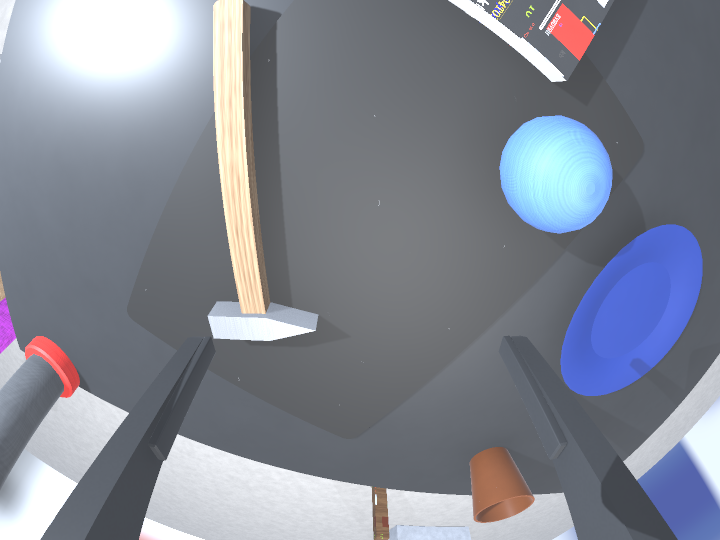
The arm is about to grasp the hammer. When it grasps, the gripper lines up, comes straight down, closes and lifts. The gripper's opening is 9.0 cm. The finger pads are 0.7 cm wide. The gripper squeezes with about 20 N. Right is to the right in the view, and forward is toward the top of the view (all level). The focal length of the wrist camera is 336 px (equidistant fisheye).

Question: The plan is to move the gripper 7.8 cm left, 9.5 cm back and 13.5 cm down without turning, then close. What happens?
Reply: It slips out as the fingers close.
